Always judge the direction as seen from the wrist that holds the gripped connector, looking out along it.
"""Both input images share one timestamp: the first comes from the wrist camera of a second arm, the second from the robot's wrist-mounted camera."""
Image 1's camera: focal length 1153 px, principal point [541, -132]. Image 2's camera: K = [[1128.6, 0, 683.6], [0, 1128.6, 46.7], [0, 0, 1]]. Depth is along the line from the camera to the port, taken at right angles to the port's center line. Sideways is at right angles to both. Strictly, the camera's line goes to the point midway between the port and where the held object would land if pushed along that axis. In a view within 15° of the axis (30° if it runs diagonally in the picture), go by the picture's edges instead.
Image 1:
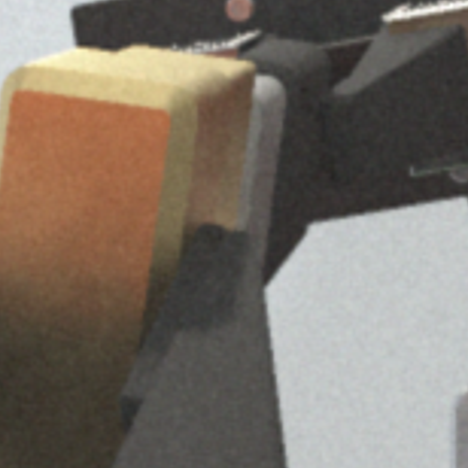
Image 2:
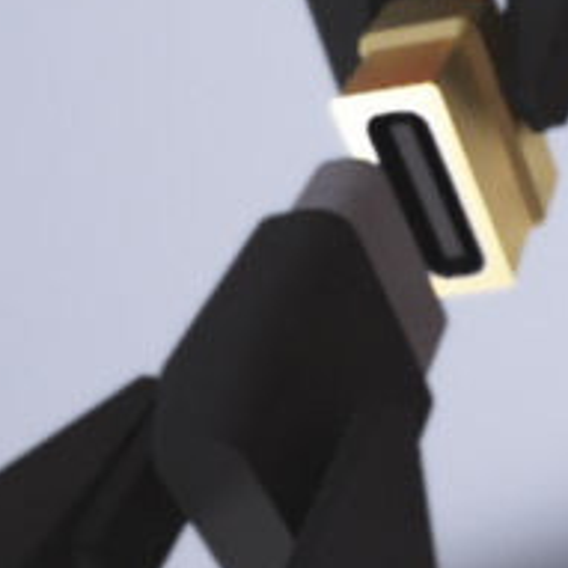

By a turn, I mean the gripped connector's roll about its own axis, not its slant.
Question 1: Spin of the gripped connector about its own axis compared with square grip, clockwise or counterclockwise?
counterclockwise
